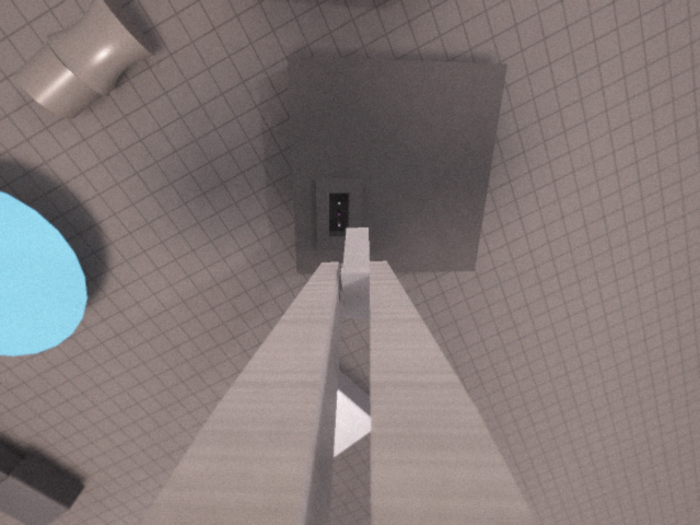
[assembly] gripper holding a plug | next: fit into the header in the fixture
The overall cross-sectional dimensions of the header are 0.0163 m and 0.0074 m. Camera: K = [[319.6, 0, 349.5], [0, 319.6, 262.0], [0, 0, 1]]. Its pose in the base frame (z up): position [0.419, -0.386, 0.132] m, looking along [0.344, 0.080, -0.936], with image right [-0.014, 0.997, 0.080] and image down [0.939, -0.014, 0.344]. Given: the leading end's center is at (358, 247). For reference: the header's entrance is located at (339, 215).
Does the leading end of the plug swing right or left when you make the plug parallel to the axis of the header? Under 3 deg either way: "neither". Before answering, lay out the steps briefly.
Leading end at (358, 247)
20 mm back along its center line: (357, 291)
If it were straight, that would be at (366, 270)
The difference has a component of 8.7 px left
At about 3.73 px/mm, that's 8.7 / 3.73 = 2.3 mm
Its tail end leans asin(2.3 / 20) = 7° that way, so its leading end points right
Final answer: Left
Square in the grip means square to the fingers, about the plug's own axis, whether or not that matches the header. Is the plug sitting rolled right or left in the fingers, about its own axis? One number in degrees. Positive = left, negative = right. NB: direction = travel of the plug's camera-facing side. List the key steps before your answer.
Across its leading end, its midline runs from (348, 248) to (369, 247)
Square in the fingers, that would run from (348, 248) to (369, 247)
So it's rolled about 0°
Final answer: 0
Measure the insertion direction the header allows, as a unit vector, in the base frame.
[0.00, 0.00, -1.00]
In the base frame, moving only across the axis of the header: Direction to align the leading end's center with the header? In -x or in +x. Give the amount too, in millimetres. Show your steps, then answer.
Move right ≈ -5.1 mm, along [-0.01, 1.00, 0.00]
Move down in the image ≈ -6.6 mm, along [1.00, 0.01, 0.00]
x: -5.1 × -0.01 + -6.6 × 1.0 = -6.5 mm
Final answer: 6.5 mm -x
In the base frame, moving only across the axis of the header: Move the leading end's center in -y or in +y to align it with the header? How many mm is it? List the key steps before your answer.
Move right ≈ -5.1 mm, along [-0.01, 1.00, 0.00]
Move down in the image ≈ -6.6 mm, along [1.00, 0.01, 0.00]
y: -5.1 × 1.0 + -6.6 × 0.01 = -5.2 mm
Final answer: 5.2 mm -y
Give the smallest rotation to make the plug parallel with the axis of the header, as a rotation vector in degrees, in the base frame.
[-7, -19, 0]
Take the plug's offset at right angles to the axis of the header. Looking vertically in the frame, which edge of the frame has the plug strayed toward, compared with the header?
The bottom edge
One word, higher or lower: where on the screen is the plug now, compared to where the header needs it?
lower
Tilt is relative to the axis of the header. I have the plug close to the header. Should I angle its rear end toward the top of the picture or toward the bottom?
Top
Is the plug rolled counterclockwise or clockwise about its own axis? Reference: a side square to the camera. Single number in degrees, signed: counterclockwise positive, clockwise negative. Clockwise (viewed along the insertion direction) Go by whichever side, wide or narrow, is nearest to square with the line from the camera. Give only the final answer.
4
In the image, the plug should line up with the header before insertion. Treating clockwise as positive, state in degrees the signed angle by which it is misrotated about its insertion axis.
-5°
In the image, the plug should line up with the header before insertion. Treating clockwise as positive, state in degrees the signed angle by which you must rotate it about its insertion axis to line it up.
+5°
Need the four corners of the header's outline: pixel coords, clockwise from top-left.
(329, 192), (349, 192), (349, 236), (329, 236)
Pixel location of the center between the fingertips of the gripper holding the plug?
(355, 280)
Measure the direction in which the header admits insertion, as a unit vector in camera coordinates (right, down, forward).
[-0.08, -0.34, 0.94]
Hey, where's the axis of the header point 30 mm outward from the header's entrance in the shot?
(344, 237)
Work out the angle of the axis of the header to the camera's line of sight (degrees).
12
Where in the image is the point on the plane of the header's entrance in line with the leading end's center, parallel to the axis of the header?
(353, 232)
